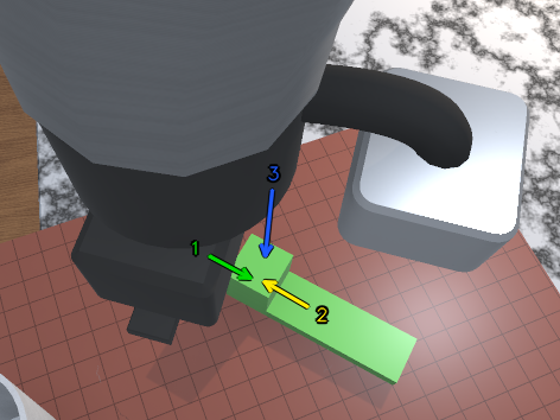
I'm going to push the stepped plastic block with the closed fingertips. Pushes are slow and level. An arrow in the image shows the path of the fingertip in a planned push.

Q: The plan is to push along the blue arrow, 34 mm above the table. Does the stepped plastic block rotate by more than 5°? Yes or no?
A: Yes
